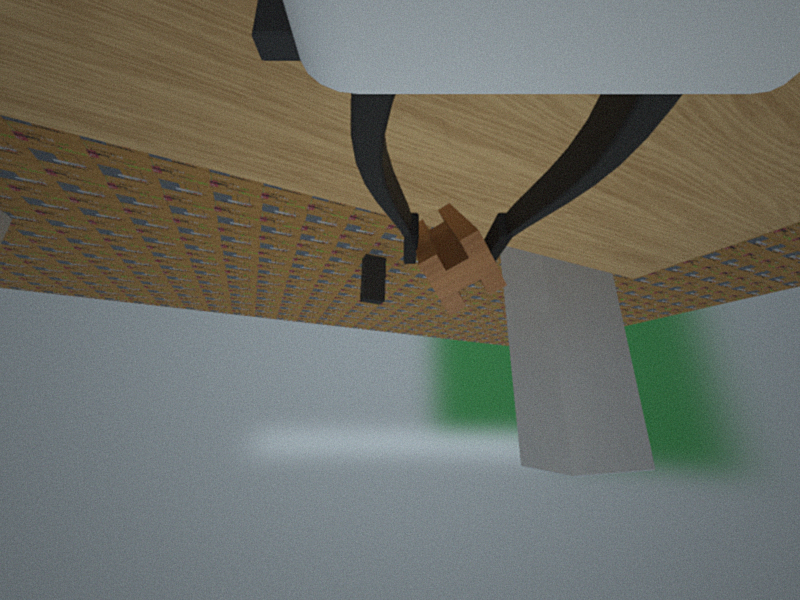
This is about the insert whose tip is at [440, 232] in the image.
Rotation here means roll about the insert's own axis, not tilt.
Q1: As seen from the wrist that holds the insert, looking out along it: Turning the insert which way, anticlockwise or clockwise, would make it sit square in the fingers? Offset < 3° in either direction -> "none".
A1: Clockwise
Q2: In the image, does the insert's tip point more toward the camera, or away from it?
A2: Away
